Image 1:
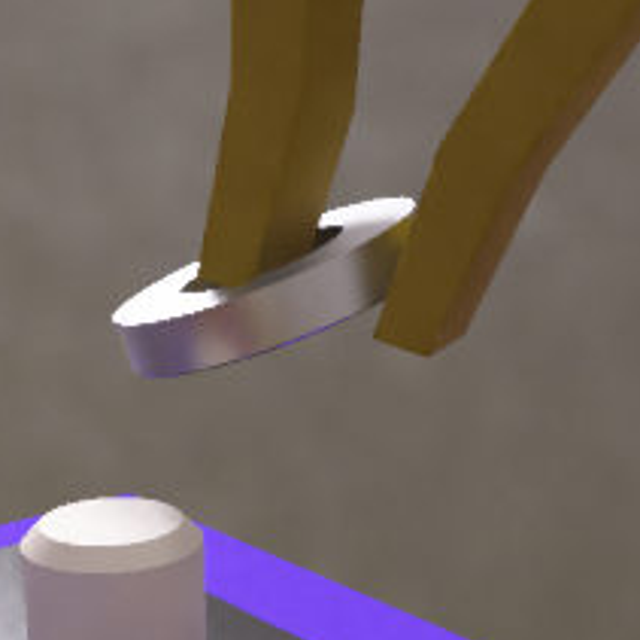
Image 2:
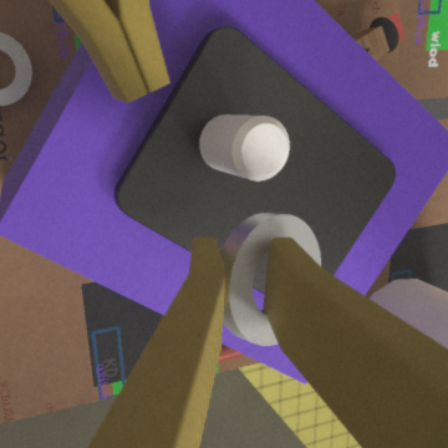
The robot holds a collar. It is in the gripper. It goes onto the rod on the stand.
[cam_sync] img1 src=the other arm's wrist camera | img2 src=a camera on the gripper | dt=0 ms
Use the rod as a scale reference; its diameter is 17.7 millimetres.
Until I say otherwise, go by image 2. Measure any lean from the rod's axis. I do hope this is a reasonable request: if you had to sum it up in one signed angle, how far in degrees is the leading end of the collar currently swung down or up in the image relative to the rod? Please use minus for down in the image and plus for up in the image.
-13°
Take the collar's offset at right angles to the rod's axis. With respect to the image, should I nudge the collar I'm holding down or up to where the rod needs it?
up
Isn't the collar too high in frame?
No
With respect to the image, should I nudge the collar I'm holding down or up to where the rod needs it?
up
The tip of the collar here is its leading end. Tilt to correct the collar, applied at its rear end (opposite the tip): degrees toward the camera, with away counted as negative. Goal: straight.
14°
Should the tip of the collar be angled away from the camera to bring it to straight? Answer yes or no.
yes
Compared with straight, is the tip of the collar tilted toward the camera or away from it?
The tip is tilted 14° toward the camera.
